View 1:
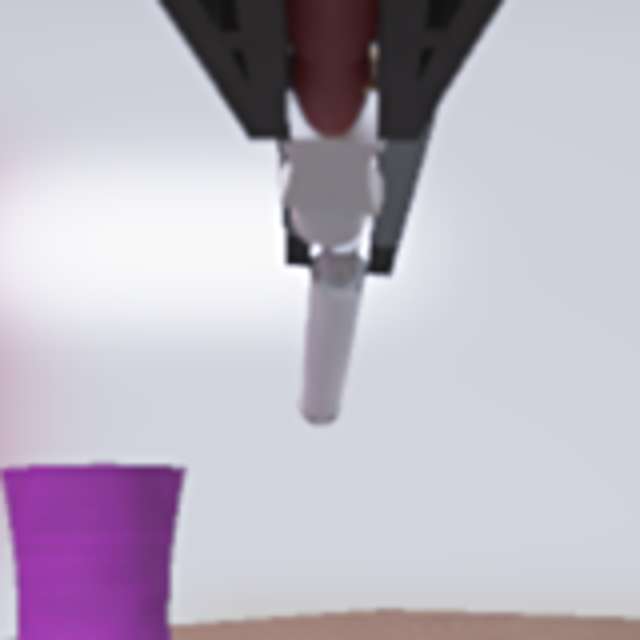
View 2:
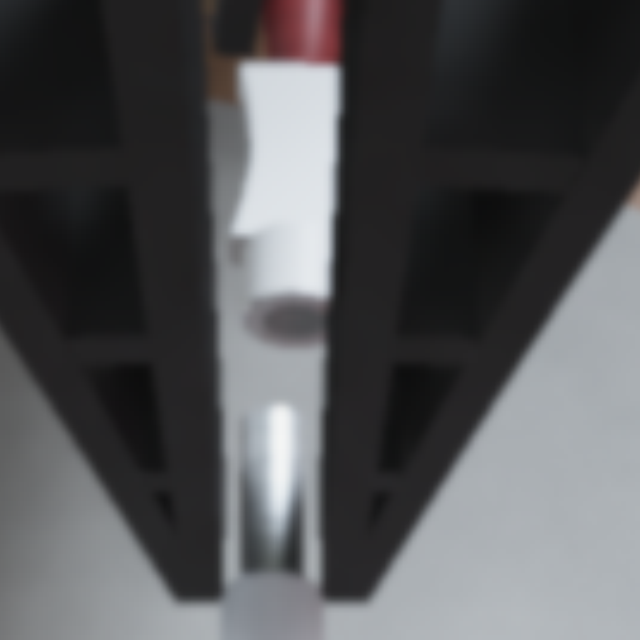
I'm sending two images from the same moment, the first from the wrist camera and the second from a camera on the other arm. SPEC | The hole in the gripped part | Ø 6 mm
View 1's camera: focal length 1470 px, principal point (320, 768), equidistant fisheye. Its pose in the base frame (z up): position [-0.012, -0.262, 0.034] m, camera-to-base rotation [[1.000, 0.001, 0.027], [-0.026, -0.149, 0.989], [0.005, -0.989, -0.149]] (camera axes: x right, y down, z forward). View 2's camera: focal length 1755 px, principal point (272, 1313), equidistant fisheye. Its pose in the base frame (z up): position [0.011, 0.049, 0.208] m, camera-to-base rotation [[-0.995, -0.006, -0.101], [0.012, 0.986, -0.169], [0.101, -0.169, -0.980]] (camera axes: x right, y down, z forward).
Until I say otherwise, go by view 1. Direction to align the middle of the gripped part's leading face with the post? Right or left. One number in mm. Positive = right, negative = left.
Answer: 2.0

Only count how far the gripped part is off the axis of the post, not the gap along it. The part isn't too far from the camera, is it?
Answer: No, it isn't.

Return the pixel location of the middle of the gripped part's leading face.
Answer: (330, 214)

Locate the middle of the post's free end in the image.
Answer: (342, 233)

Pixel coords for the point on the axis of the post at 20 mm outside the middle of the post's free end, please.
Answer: (349, 184)

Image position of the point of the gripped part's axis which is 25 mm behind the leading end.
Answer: (330, 144)

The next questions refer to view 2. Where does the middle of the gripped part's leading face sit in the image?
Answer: (294, 322)

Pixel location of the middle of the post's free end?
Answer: (272, 423)

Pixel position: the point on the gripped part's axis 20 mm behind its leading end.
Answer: (298, 169)

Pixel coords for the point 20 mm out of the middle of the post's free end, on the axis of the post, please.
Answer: (272, 255)

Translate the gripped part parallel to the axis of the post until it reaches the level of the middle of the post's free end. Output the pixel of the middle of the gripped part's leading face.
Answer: (294, 435)

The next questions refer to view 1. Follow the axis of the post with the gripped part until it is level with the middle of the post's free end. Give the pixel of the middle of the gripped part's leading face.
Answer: (326, 245)
